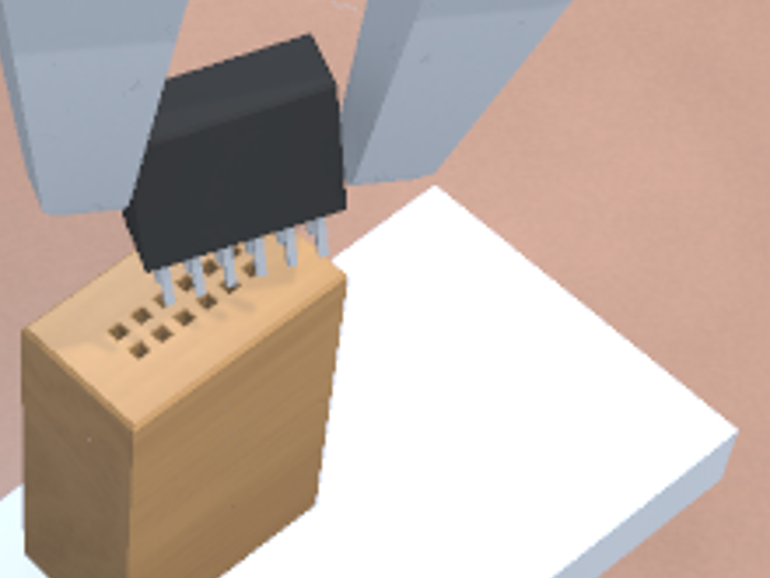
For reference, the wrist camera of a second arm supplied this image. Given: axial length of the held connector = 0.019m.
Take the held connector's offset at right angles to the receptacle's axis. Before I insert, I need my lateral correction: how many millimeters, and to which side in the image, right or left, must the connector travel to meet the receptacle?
4.3 mm, left

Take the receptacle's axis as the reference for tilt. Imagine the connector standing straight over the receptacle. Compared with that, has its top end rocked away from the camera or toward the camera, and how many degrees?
Away from the camera, 3 degrees.

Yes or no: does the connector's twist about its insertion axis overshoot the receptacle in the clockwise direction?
Yes

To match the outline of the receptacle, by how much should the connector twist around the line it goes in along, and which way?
Anticlockwise, 25°.

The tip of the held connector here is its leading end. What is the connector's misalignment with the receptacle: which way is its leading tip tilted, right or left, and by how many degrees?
Right, 8 degrees

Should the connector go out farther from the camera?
Yes

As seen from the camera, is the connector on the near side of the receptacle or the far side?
near

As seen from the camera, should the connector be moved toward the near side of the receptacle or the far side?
far
